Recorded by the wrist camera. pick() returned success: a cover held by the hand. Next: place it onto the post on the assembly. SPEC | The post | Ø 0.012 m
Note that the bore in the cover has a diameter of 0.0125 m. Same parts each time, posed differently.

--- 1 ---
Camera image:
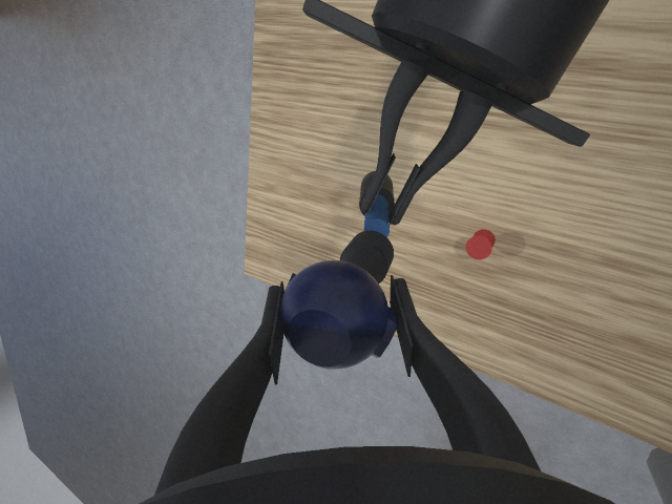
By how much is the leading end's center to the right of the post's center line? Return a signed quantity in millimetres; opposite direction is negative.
-2.2
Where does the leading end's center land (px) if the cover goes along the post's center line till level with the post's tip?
(372, 227)

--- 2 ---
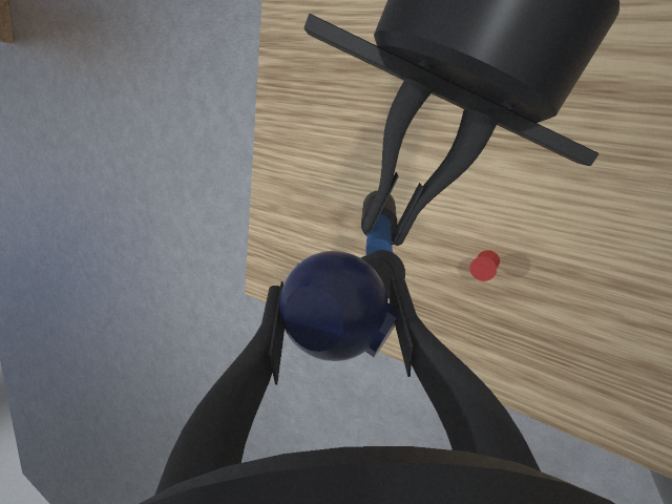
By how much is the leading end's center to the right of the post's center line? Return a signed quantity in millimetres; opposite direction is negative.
1.7
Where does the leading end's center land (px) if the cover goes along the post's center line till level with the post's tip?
(382, 254)

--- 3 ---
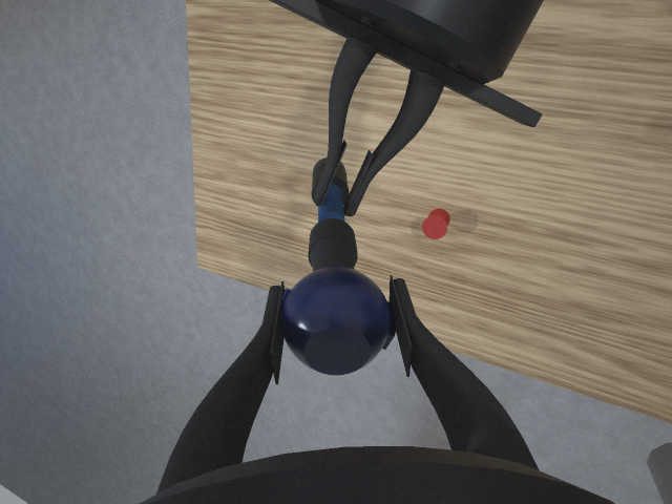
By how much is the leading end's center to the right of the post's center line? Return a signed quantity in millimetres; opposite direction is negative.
0.0
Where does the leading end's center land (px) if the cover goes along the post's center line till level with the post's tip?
(331, 224)

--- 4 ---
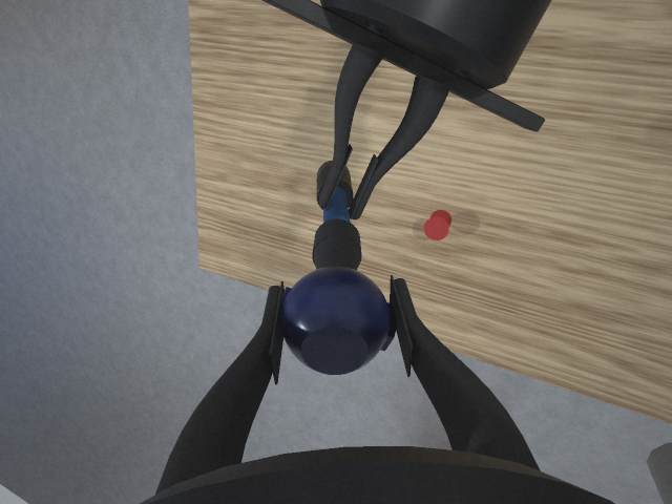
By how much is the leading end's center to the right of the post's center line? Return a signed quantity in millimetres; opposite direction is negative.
-0.3
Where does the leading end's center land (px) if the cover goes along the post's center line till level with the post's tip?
(336, 224)

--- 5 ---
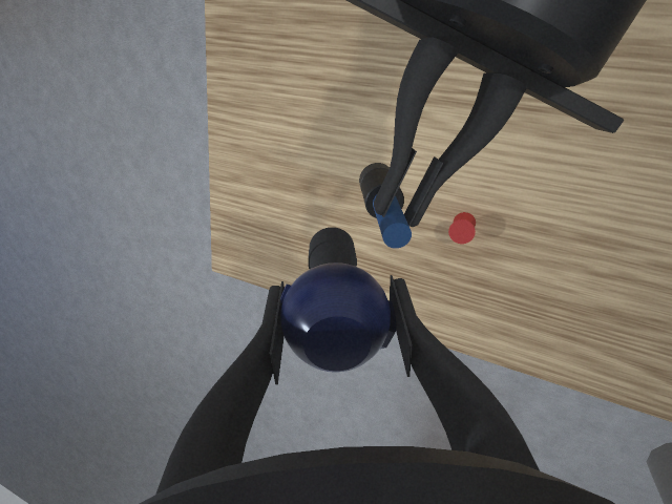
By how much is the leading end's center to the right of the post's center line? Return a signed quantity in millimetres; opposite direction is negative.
-27.2
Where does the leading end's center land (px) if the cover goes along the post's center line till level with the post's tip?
(331, 245)

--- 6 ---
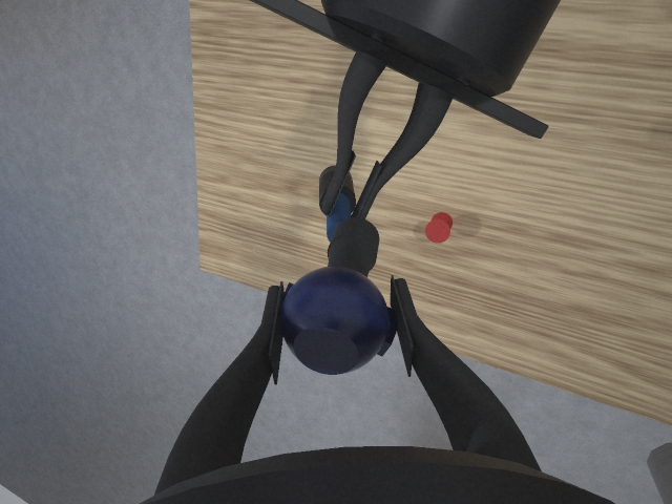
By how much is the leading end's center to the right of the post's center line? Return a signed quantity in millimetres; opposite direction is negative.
6.6
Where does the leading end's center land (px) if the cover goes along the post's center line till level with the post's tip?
(354, 223)

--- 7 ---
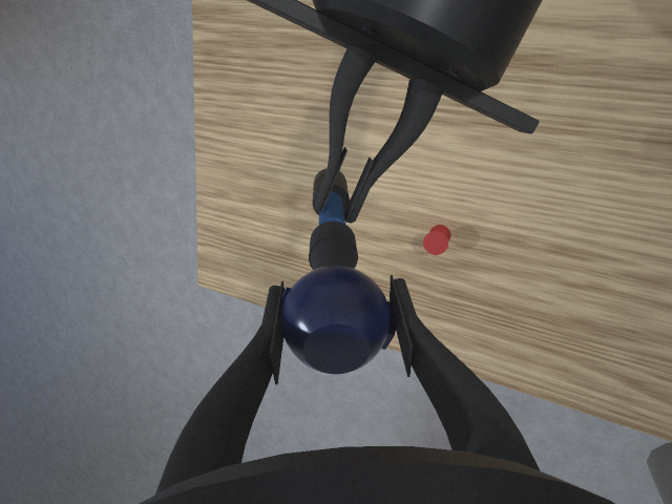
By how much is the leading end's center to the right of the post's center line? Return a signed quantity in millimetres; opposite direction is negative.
0.0
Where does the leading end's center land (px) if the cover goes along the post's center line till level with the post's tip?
(332, 229)

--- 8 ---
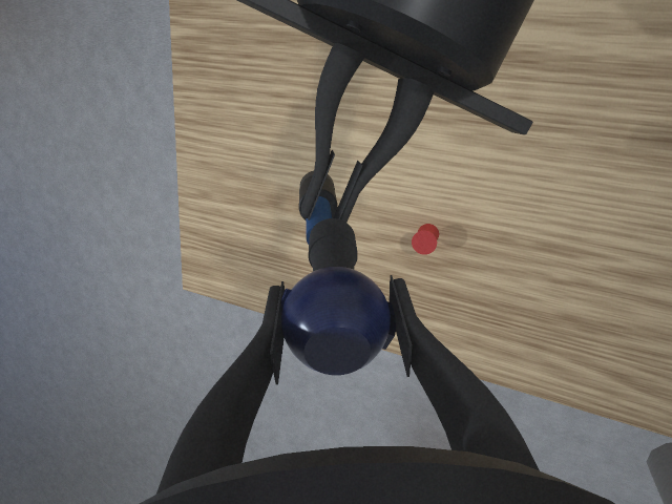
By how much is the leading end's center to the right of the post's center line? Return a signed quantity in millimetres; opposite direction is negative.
4.7
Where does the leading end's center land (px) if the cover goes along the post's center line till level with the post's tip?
(331, 235)
